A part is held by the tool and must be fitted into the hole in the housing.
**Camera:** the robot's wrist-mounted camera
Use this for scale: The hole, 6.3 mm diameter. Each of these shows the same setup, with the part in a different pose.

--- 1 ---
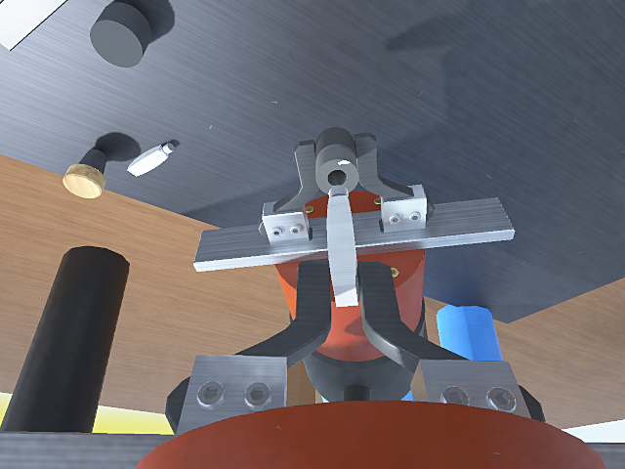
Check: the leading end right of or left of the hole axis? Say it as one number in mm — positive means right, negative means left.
0.0

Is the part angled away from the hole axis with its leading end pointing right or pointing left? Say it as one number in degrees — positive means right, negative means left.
0.0
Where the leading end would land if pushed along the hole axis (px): [337, 178]
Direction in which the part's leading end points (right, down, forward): [0.01, -0.66, 0.75]
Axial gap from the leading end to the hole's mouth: 8.1 mm

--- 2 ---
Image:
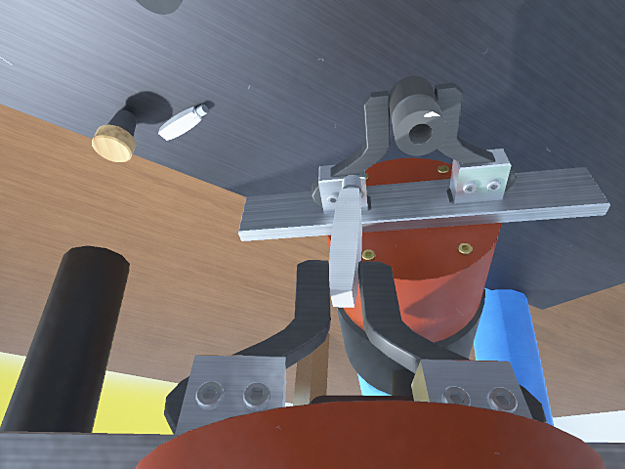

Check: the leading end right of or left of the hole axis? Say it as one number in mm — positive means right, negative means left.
-21.0

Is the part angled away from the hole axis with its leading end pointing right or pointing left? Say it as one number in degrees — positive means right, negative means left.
+5.1
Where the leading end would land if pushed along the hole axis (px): [352, 178]
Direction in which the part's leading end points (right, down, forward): [0.12, -0.75, 0.65]
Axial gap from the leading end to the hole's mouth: 1.6 mm
